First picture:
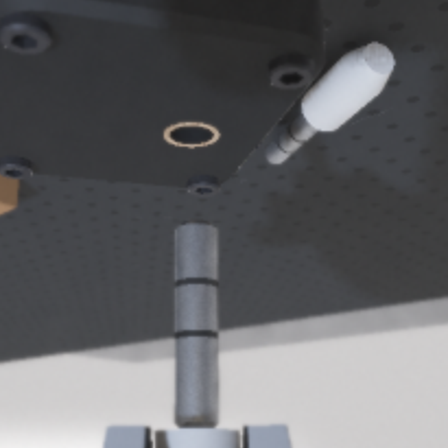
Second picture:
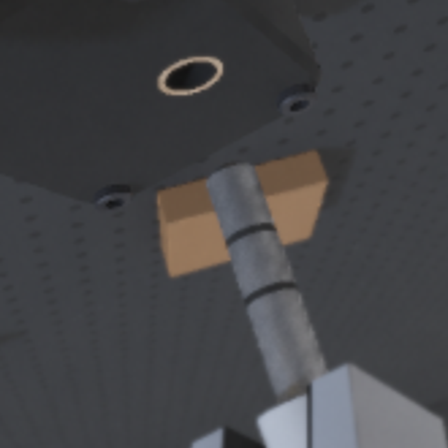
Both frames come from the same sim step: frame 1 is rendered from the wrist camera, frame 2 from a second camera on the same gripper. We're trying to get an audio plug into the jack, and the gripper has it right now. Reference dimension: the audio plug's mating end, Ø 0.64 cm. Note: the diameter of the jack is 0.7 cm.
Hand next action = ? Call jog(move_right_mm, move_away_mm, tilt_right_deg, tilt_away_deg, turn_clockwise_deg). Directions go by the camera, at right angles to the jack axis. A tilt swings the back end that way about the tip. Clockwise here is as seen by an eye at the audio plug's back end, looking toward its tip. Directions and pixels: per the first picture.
jog(-0.7, -0.3, 0, 0, 0)
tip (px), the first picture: [196, 224]
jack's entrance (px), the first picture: [191, 135]
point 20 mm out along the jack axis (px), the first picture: [191, 258]
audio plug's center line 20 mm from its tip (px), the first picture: [196, 357]
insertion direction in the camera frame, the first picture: [-0.01, -0.96, 0.29]
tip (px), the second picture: [228, 170]
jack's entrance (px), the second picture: [191, 76]
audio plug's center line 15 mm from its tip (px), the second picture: [266, 280]
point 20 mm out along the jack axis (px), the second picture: [236, 211]
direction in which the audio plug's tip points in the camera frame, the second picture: [-0.34, -0.86, 0.37]
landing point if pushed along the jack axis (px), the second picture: [195, 73]
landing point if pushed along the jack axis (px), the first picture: [195, 135]
